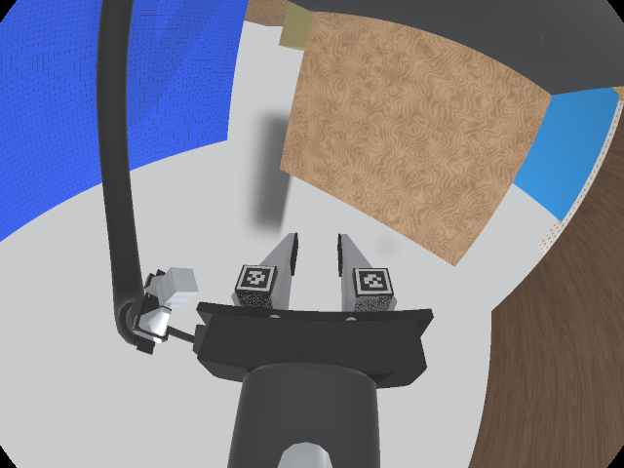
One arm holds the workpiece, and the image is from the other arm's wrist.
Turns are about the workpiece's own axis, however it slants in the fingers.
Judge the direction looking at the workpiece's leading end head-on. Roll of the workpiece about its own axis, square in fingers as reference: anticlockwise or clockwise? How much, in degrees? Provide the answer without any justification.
Anticlockwise, 25°
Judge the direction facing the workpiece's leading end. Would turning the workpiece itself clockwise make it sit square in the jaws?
Yes
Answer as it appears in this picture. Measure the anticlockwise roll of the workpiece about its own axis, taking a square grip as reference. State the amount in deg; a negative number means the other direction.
25
